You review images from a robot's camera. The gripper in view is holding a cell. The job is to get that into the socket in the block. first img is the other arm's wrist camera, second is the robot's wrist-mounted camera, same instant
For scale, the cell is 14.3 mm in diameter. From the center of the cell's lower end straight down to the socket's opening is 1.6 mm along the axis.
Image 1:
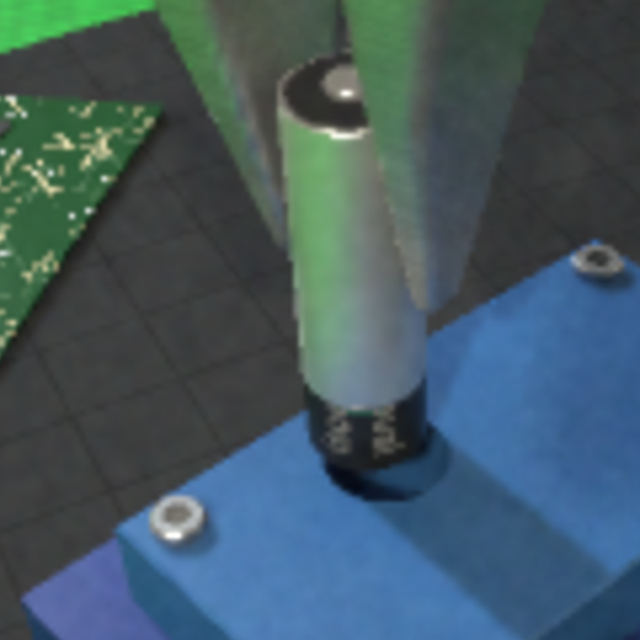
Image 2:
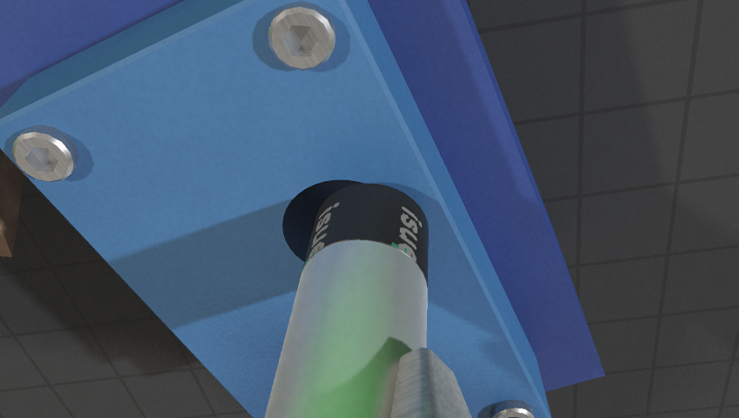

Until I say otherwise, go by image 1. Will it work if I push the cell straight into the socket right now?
Not yet. Tilt the cell's back end 5 degrees to the far side, pivoting on its tip. Shift the cell 2.2 mm right and 3.3 mm to the near side. Then guide it straight in.
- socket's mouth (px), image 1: x=386, y=456
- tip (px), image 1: x=367, y=428
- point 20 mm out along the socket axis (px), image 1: x=381, y=327
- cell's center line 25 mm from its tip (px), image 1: x=359, y=276
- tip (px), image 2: x=371, y=228
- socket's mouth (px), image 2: x=342, y=229
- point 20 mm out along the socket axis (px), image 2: x=335, y=348
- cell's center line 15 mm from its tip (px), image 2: x=360, y=313
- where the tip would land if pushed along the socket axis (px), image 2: x=371, y=221
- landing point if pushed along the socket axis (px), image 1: x=367, y=437
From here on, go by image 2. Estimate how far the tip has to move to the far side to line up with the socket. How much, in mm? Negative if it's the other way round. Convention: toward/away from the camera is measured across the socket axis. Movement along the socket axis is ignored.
+1.4
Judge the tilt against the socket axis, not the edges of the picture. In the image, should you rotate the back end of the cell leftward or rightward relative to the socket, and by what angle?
Rightward, 5°
